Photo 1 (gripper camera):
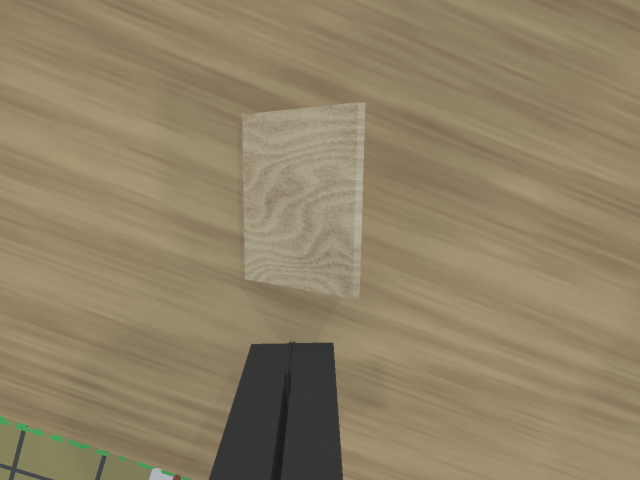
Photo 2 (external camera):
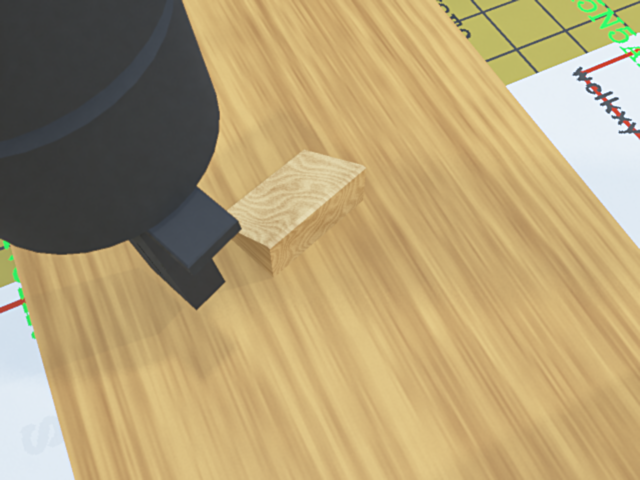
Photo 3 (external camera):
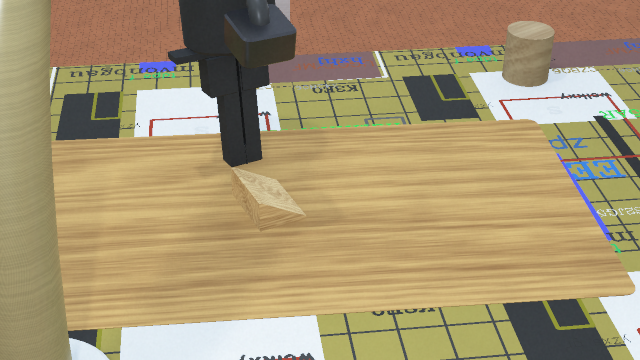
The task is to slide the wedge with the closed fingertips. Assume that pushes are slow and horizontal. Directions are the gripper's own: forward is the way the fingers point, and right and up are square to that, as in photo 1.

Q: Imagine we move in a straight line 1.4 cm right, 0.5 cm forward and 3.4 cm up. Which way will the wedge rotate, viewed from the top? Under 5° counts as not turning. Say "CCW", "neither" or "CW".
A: CCW

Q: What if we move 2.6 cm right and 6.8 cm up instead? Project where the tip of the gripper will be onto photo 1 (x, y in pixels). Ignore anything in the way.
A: (374, 155)

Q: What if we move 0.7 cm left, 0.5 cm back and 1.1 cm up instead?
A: (268, 342)

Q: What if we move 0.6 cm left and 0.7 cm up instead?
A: (274, 344)

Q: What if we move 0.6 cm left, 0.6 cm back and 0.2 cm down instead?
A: (273, 379)
